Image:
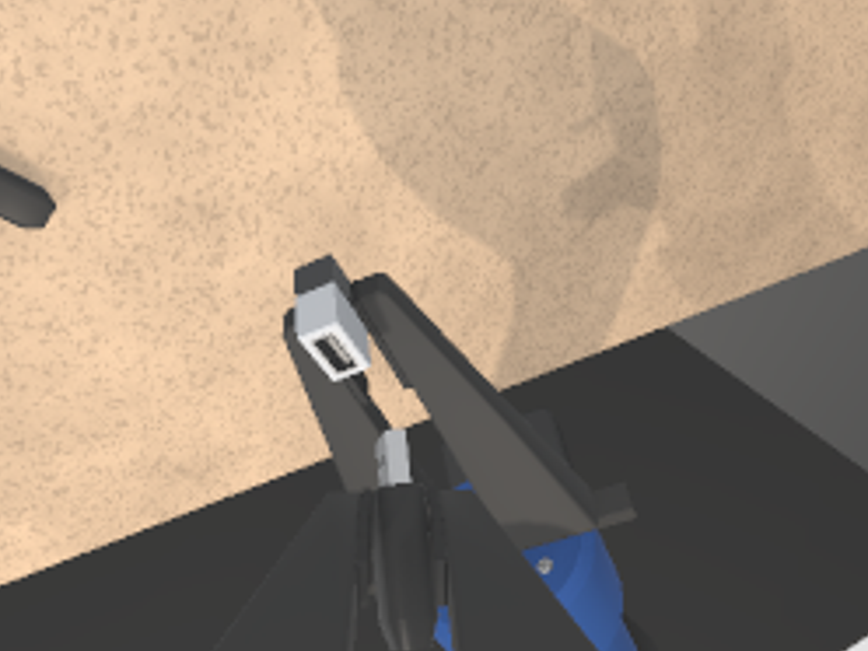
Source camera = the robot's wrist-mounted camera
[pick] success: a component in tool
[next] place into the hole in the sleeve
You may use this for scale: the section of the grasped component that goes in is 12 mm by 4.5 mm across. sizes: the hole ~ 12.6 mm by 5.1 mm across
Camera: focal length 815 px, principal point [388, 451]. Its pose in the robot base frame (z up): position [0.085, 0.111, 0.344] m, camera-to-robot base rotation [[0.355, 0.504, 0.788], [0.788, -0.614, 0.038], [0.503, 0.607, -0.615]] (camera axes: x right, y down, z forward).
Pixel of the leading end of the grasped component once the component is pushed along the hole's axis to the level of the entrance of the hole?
[379, 351]

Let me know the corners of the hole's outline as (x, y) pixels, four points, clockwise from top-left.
[312, 341], [332, 333], [357, 365], [338, 373]

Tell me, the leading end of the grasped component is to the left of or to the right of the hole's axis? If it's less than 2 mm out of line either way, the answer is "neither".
right

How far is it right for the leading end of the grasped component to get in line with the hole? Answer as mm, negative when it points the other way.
-10

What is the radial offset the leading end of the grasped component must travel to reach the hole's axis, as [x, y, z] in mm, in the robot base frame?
[-3.9, -8.4, -4.2]

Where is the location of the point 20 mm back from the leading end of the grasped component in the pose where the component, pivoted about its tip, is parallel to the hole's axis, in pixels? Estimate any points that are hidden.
[400, 516]

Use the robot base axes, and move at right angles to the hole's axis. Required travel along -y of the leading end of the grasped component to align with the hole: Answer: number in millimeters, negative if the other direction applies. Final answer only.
8

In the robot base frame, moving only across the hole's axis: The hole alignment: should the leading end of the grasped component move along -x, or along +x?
-x

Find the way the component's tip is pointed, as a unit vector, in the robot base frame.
[-0.35, 0.53, -0.77]

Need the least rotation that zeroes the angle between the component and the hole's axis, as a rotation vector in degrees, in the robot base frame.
[-8, -19, -9]

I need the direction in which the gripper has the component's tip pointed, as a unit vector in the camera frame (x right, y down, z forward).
[-0.09, -0.97, 0.22]

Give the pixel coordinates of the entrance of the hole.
[335, 354]

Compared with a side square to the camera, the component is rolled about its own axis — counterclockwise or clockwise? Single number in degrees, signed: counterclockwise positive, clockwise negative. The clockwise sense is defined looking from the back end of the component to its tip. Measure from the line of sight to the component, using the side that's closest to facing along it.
-11

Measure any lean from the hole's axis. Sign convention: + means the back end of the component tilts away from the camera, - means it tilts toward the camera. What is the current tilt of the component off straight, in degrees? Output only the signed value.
+22

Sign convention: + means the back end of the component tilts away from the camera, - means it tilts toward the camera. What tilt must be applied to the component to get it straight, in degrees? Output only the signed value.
-22

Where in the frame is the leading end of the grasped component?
[390, 436]

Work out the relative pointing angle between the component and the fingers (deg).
56

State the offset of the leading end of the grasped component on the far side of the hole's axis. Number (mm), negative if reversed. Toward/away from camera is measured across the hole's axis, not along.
1

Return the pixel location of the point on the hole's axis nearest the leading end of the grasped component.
[342, 439]

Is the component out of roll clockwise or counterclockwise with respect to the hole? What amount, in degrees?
32 deg clockwise

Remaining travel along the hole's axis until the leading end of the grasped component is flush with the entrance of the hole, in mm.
24 mm
